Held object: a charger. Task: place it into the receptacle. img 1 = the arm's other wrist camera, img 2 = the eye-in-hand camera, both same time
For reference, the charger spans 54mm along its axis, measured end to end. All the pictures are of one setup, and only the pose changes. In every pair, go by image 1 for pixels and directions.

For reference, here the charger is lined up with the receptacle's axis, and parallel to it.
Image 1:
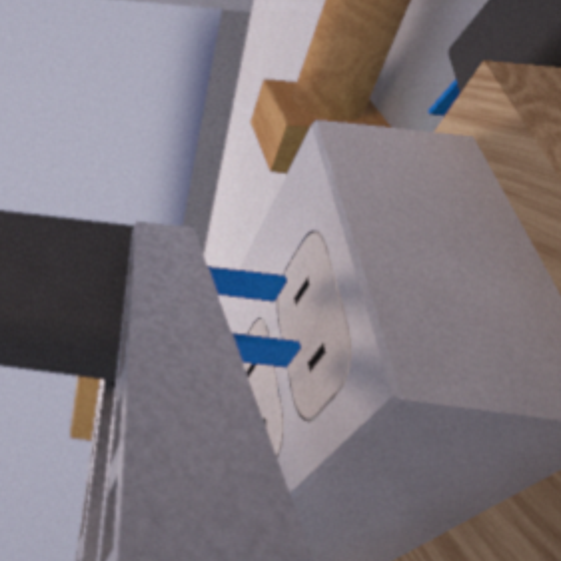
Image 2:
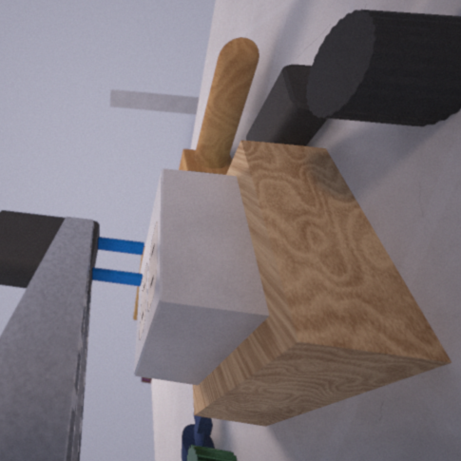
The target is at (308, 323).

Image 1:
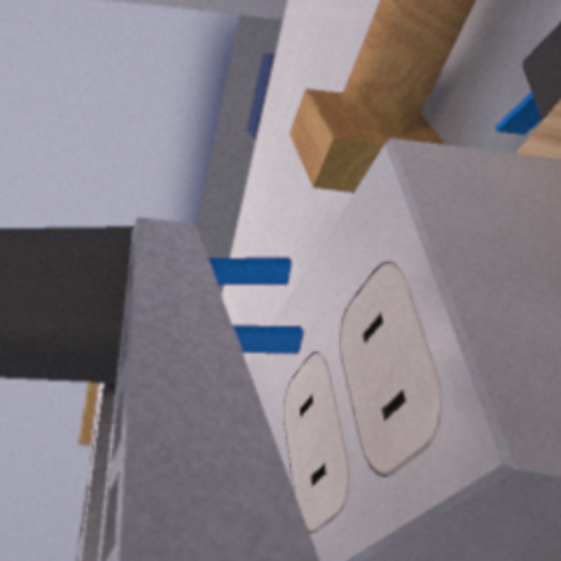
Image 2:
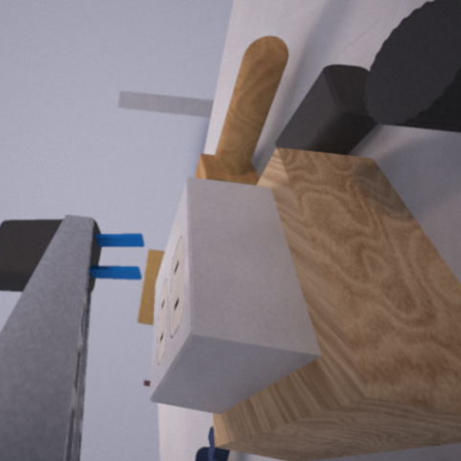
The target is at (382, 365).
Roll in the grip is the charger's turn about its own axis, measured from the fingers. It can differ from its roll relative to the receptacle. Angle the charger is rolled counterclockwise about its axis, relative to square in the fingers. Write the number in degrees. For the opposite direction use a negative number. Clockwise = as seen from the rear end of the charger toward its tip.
-2.4

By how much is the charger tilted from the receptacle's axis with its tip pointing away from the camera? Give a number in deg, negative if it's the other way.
-11.6

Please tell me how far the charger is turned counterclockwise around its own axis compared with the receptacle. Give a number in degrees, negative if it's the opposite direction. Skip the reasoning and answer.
-2.5
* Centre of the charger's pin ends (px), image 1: (296, 304)
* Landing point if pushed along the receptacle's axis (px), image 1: (370, 315)

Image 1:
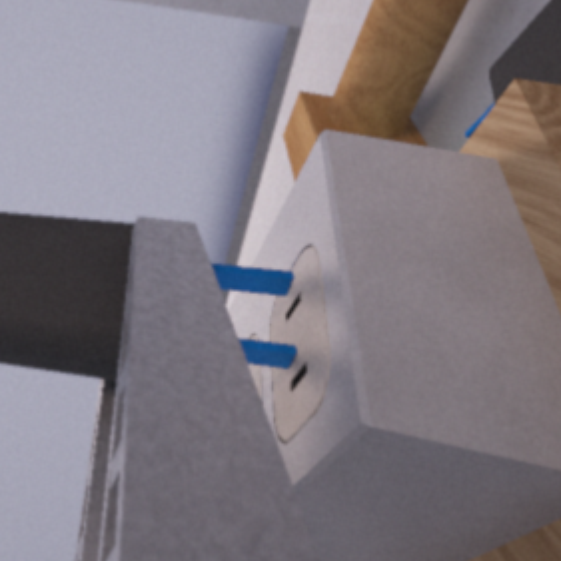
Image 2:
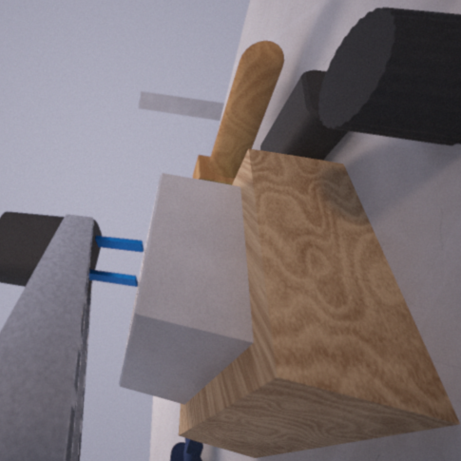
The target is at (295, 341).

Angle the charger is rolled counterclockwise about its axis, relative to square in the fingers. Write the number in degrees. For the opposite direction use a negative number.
-9.0

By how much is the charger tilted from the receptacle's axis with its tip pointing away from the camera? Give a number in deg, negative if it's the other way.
-8.2

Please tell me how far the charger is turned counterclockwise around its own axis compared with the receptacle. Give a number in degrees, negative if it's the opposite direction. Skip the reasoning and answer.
-9.0
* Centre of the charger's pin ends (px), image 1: (292, 319)
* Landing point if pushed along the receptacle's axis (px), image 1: (297, 320)

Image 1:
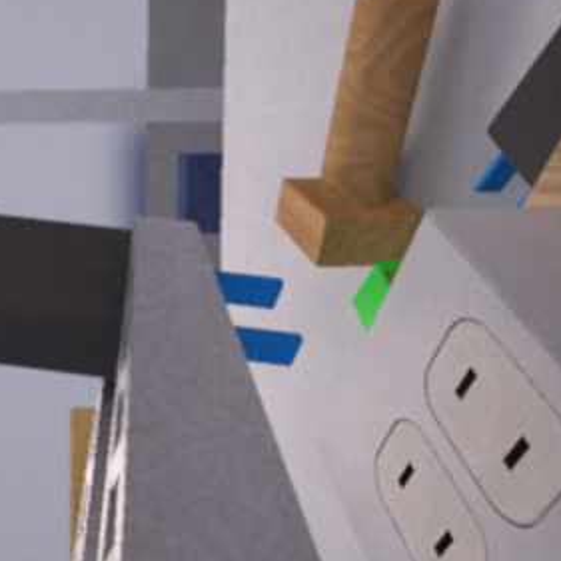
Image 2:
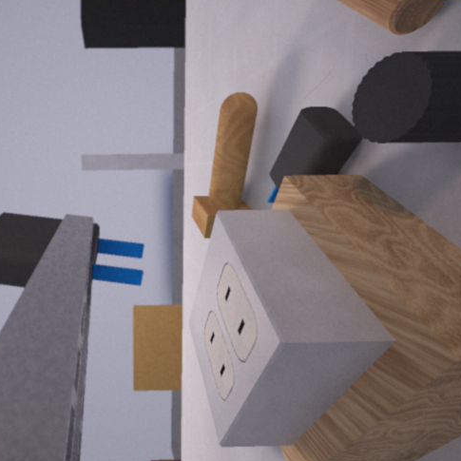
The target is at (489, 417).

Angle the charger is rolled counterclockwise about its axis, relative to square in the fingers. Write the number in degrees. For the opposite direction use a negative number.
11.6

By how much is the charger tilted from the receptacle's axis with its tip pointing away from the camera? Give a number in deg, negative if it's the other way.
-2.1

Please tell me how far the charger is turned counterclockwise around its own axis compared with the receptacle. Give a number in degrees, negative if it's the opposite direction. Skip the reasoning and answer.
0.3
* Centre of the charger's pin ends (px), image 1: (287, 321)
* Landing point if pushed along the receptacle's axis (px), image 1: (464, 318)
